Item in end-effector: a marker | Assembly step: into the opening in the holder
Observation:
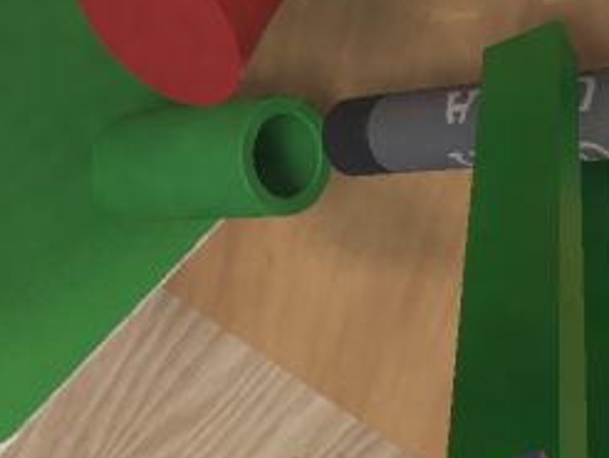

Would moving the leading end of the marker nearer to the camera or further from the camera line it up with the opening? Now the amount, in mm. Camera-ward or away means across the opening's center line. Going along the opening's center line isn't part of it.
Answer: nearer, 4.1 mm
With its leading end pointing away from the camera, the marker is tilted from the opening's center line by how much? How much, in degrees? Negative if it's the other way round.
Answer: 3.4
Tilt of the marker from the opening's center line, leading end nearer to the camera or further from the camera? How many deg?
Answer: further, 3.4°
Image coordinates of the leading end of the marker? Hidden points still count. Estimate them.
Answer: [348, 137]
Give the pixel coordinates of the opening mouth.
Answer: [288, 154]
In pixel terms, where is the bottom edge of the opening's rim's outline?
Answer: [290, 196]
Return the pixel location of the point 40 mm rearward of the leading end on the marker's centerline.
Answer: [551, 118]
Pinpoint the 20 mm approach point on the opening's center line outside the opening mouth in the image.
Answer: [385, 147]
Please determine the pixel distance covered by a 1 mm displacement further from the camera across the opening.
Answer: 5.4
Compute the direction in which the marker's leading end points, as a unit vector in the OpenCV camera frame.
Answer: [-0.74, 0.13, 0.66]
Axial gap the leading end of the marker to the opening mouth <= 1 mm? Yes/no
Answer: no
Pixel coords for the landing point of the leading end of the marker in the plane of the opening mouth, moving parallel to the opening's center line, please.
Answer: [309, 140]
